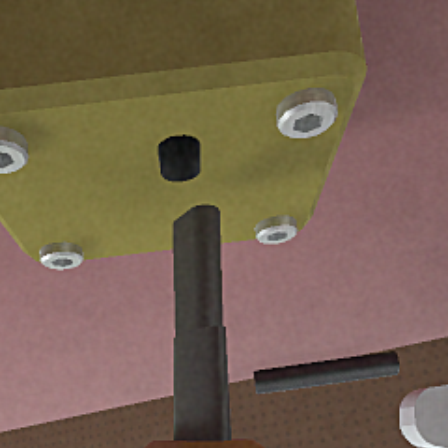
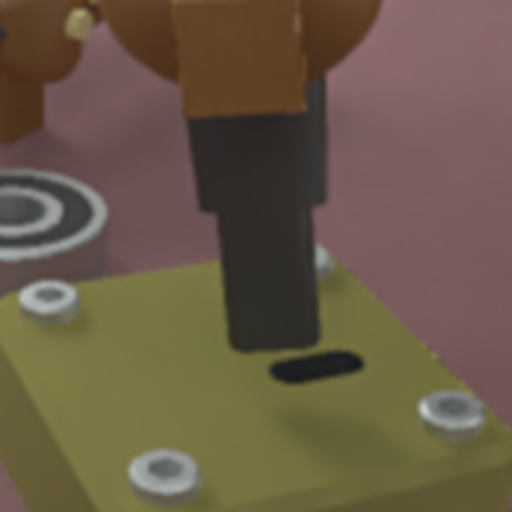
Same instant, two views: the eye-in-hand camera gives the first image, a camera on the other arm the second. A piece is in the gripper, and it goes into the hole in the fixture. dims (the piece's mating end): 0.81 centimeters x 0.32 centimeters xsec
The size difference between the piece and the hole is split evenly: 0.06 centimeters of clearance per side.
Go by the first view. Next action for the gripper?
Tilt the piece's rear end 6° to the right and 6° toward the viewer, pivoting on its tip. Roll it 26° anticlockwise, as seen from its rear end. Shift the piece 0.9 mm to the left and 4.9 mm toward the viewer. Then push it straight in.
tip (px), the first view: (195, 216)
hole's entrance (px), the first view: (180, 160)
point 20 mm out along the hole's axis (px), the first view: (204, 346)
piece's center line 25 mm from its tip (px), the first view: (201, 442)
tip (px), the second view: (274, 343)
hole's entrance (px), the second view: (316, 366)
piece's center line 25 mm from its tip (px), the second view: (252, 69)
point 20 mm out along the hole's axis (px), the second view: (335, 163)
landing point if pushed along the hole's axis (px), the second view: (271, 382)
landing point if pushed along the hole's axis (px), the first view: (191, 182)

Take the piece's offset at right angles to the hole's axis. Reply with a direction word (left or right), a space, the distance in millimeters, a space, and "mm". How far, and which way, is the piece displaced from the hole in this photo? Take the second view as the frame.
left 3.8 mm

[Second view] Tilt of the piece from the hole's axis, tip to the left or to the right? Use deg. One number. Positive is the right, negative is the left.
8
